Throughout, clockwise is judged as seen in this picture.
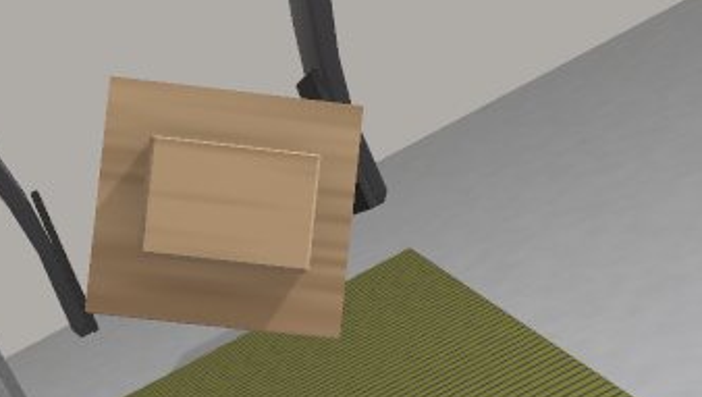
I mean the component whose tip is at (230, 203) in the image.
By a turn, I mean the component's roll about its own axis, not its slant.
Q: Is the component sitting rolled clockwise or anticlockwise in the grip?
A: clockwise
